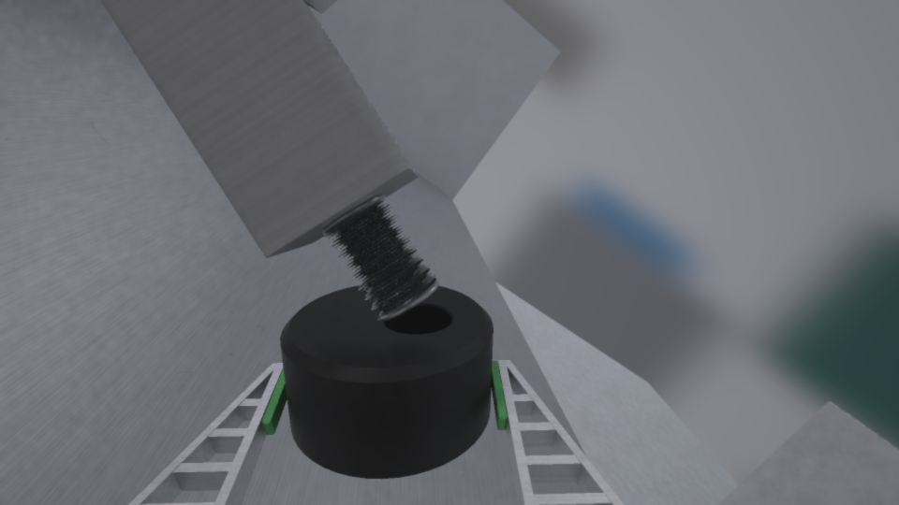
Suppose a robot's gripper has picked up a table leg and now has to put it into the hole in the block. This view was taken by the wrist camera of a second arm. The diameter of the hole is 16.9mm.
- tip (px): (410, 302)
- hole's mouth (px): (418, 317)
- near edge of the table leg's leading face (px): (406, 311)
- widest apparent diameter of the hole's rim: 68 px
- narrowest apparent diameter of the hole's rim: 29 px
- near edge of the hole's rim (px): (418, 333)
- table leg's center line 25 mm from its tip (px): (347, 203)
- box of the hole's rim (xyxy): [384, 304, 451, 333]
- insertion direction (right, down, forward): [0.00, 0.96, 0.30]
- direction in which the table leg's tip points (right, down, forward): [0.52, 0.84, 0.11]
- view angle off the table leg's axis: 81 degrees
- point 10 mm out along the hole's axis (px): (417, 280)
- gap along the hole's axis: 10 mm
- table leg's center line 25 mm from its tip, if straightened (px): (407, 187)
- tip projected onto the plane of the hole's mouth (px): (411, 341)
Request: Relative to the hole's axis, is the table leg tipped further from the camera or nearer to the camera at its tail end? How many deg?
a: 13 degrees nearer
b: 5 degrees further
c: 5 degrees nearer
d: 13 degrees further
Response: d
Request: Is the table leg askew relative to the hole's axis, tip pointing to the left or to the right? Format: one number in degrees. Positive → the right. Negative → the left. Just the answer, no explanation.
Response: +31
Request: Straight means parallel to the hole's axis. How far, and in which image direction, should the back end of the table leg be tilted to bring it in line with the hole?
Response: 31° to the right
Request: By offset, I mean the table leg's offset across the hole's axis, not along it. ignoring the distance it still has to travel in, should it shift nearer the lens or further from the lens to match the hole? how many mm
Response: further from the lens, 12 mm
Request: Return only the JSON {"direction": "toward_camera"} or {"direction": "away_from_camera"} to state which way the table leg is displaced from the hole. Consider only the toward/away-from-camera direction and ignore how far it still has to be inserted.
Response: {"direction": "toward_camera"}
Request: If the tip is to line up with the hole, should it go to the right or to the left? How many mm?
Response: right, 2 mm
